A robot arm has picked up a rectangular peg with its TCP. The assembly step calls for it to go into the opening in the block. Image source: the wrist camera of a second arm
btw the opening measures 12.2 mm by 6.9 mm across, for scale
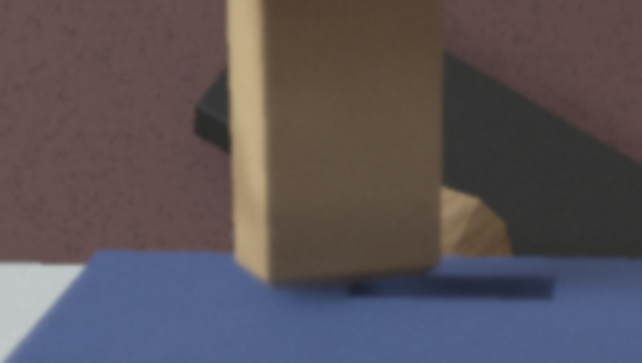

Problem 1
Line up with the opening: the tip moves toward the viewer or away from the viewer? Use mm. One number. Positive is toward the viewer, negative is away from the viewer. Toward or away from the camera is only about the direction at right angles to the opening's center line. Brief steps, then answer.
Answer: Tip at (338, 274), opening at (452, 287)
Gap along the axis ≈ 0.7 mm
Pushed straight in, it lands at (338, 287)
Its miss has a component of 0.9 px toward the viewer
Scale that way ≈ 3.47 px/mm
Offset = 0.9 / 3.47 = 0.3 mm
So: -0.3
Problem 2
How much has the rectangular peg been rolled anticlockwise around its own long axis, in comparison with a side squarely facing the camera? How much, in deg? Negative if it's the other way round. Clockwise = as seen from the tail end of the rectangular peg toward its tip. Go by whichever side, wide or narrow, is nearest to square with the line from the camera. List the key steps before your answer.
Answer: Across its tip, its midline runs from (263, 281) to (411, 267)
Square to the camera, that would run from (259, 274) to (418, 274)
So it's rolled about 21° anticlockwise
So: 21
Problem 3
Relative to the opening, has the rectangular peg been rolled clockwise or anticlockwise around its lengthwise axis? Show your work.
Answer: Across its tip, its midline runs from (263, 281) to (411, 267)
Matched to the opening, that would run from (259, 273) to (418, 275)
So it's rolled about 25° anticlockwise
So: anticlockwise
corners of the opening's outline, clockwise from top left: (352, 273), (554, 277), (558, 300), (345, 297)
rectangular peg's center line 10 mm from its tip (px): (336, 101)
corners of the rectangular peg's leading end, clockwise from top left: (252, 274), (398, 260), (424, 275), (275, 289)
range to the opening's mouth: 13.5 cm
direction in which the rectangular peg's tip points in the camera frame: [-0.02, 0.92, 0.38]
